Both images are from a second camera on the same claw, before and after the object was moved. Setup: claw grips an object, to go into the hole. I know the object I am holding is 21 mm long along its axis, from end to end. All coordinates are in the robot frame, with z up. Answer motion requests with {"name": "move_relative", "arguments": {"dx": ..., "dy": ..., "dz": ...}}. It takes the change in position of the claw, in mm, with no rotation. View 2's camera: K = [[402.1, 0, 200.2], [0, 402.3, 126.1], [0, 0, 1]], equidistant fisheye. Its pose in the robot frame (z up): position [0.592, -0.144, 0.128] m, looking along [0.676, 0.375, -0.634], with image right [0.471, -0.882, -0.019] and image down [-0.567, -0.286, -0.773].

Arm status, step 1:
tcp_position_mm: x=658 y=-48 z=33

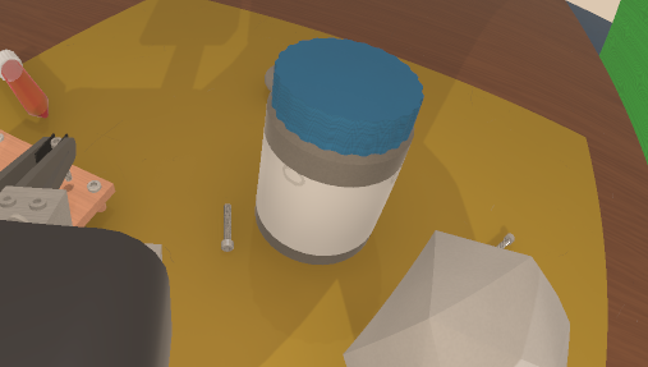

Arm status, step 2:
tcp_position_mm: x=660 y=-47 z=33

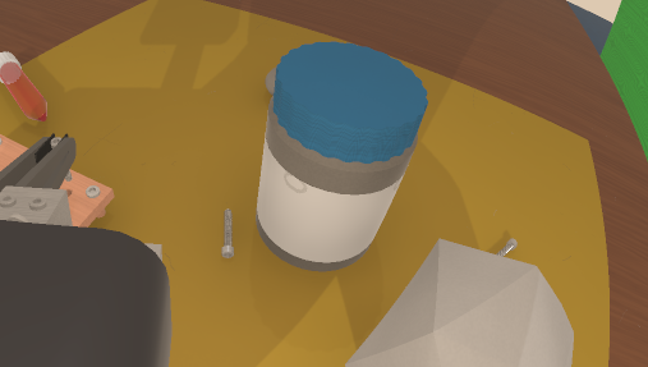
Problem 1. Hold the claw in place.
{"name": "move_relative", "arguments": {"dx": 0, "dy": 0, "dz": 0}}
